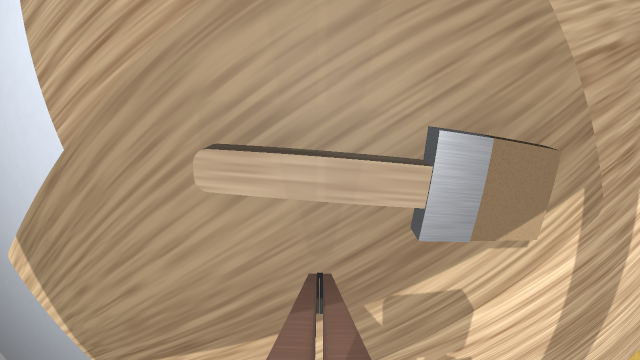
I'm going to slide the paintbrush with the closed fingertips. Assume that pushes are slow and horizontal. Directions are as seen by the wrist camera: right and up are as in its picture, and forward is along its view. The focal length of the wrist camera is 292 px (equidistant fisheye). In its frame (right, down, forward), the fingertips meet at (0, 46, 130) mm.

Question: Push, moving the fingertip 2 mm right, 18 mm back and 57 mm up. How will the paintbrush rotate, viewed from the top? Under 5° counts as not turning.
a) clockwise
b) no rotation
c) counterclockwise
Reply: a
